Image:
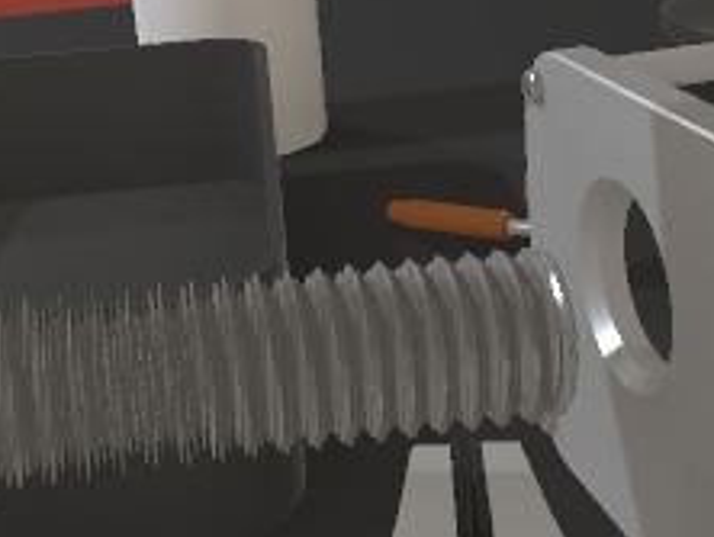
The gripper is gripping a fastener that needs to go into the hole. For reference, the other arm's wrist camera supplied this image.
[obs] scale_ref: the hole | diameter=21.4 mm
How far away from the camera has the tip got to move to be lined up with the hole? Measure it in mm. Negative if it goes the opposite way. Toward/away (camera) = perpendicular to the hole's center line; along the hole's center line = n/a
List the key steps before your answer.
Tip at [551, 331], hole at [621, 285]
Gap along the axis ≈ 9.1 mm
Pushed straight in, it lands at [623, 317]
Its miss has a component of 4.6 px further from the camera
Scale that way ≈ 3.33 px/mm
Offset = 4.6 / 3.33 = 1.4 mm
=> -1.4
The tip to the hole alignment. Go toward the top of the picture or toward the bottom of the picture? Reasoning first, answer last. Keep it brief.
Tip at [551, 331], hole at [621, 285]
Gap along the axis ≈ 9.1 mm
Pushed straight in, it lands at [623, 317]
Its miss has a component of 31.2 px toward the bottom of the picture
Scale that way ≈ 8.71 px/mm
Offset = 31.2 / 8.71 = 3.6 mm
=> Up
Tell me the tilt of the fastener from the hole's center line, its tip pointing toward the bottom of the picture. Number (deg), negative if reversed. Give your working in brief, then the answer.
Tip at [551, 331]
50 mm back along its center line: [102, 382]
If it were straight, that would be at [106, 419]
The difference has a component of 37.2 px toward the top of the picture
At about 9.64 px/mm, that's 37.2 / 9.64 = 3.9 mm
Its back end leans asin(3.9 / 50) = 4° that way, so its tip points toward the bottom of the picture
=> 4
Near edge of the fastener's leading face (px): [576, 327]
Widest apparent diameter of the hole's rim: 186 px
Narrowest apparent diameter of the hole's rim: 72 px
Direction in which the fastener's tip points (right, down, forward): [0.97, -0.07, 0.24]
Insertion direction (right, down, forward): [0.95, -0.14, 0.28]
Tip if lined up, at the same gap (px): [549, 299]
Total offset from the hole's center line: 3.8 mm
